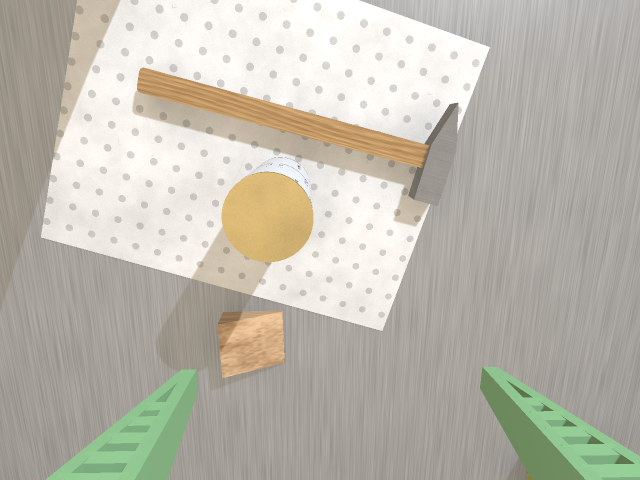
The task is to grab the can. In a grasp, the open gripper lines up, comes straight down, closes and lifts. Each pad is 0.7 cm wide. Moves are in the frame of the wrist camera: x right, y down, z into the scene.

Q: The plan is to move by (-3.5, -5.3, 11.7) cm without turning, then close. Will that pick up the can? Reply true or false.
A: false

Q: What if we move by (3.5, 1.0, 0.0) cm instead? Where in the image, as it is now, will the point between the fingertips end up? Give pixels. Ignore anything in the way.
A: (461, 415)

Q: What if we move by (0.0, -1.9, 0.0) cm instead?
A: (340, 313)
